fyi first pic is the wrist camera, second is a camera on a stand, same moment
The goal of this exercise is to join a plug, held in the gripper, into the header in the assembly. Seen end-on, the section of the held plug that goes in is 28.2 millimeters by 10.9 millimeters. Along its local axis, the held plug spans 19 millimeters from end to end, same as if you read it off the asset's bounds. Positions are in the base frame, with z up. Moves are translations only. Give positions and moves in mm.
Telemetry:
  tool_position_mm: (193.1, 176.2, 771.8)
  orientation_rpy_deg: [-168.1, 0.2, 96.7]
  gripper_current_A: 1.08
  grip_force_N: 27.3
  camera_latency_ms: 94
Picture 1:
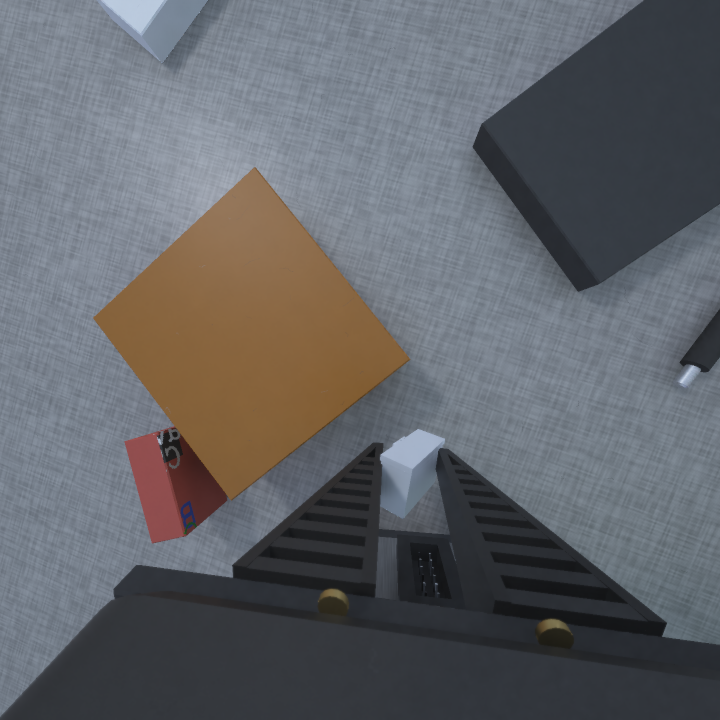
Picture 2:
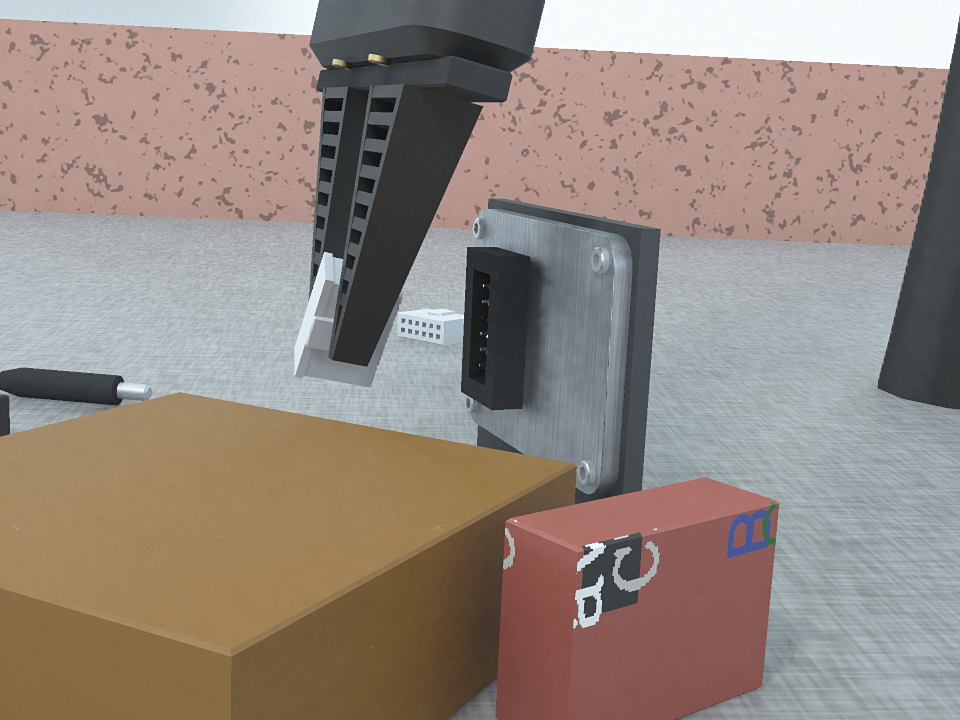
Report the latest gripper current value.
1.08 A
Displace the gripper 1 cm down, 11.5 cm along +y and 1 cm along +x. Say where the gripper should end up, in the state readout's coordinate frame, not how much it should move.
(203.1, 291.2, 761.8)
